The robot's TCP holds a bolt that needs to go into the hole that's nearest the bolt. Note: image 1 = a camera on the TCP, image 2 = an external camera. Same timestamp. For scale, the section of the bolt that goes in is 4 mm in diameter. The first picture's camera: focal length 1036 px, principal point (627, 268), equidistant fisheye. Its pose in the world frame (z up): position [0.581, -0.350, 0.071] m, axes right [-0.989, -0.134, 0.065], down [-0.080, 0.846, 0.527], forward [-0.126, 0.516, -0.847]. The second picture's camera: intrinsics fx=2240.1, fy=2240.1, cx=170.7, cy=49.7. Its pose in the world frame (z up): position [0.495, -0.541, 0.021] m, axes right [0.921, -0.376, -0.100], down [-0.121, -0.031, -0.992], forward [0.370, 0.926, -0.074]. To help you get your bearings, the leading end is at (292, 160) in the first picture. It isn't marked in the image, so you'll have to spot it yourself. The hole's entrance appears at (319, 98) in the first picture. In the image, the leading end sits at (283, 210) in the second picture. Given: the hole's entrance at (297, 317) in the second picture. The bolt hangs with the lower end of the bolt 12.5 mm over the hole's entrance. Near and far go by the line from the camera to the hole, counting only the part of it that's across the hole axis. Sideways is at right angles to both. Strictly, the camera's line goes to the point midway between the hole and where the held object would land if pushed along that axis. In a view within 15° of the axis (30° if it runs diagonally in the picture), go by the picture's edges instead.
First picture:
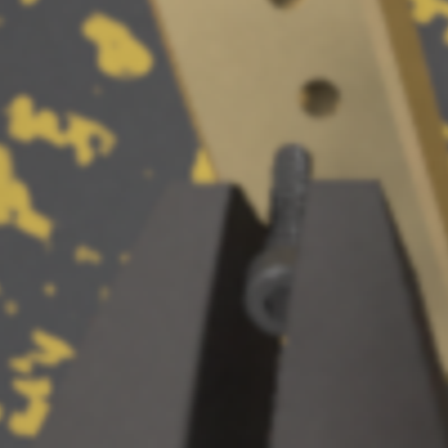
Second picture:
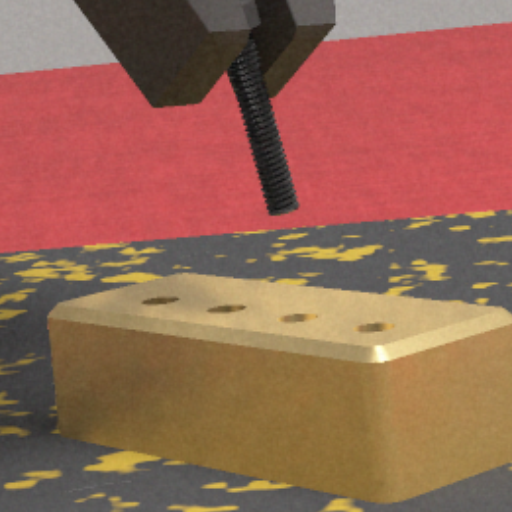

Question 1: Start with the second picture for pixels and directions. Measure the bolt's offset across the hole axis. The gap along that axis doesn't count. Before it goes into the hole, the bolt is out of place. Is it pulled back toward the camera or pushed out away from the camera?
Pushed out

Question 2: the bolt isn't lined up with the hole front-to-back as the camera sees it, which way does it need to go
forward, toward the camera

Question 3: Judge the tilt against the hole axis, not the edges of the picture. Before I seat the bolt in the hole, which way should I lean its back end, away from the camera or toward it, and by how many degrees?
Away from the camera, by 6 degrees.

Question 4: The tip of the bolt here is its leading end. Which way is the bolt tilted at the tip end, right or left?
Right

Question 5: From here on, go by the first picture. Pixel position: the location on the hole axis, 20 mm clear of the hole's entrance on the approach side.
(276, 185)

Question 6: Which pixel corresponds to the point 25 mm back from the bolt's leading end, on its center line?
(285, 301)

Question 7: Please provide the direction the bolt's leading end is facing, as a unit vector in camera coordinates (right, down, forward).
[-0.26, -0.51, 0.82]

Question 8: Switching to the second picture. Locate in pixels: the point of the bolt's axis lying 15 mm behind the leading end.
(250, 88)

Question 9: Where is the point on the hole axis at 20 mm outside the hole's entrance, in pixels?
(280, 147)

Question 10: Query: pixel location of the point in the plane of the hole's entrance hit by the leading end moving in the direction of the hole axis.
(294, 316)

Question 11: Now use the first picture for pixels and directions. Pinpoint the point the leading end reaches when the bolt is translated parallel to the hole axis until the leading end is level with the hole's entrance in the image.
(318, 109)
